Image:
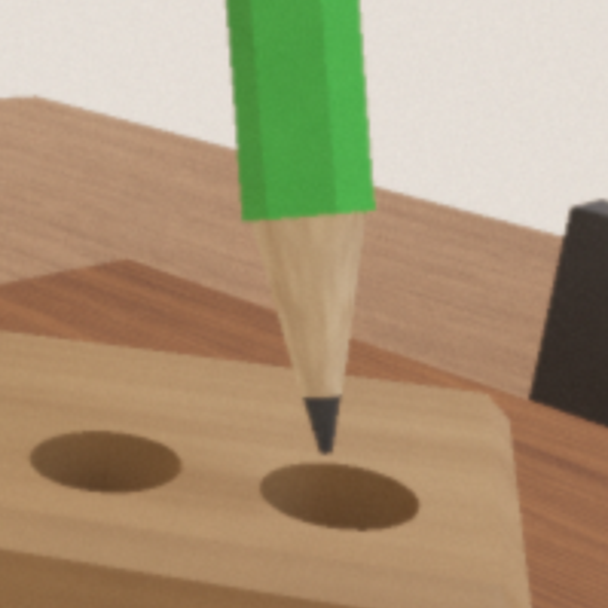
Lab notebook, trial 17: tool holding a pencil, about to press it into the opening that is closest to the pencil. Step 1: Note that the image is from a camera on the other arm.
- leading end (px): (326, 453)
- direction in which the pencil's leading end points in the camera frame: [0.08, 0.99, 0.06]
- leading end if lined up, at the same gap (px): (344, 440)
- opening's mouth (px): (338, 494)
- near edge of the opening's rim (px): (335, 529)
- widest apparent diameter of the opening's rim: 161 px
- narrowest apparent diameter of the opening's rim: 65 px
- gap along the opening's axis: 3.6 mm
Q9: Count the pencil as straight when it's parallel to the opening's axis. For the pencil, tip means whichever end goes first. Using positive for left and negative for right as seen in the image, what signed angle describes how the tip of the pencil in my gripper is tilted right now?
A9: -10°
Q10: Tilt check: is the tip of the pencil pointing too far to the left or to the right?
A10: right
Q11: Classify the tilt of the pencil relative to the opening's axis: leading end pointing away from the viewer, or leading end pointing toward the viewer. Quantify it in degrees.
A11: 12° toward
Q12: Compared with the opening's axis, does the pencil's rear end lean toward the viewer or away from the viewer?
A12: away
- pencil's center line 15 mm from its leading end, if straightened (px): (352, 204)
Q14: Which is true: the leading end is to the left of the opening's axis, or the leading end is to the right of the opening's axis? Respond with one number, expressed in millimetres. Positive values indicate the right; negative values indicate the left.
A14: -1.0
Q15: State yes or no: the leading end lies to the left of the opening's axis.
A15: yes
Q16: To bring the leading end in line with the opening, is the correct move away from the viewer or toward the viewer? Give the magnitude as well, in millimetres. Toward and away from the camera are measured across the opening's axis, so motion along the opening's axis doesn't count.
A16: 2.4 mm away
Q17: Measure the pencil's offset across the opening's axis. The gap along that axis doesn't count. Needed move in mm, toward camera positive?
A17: -2.4 mm
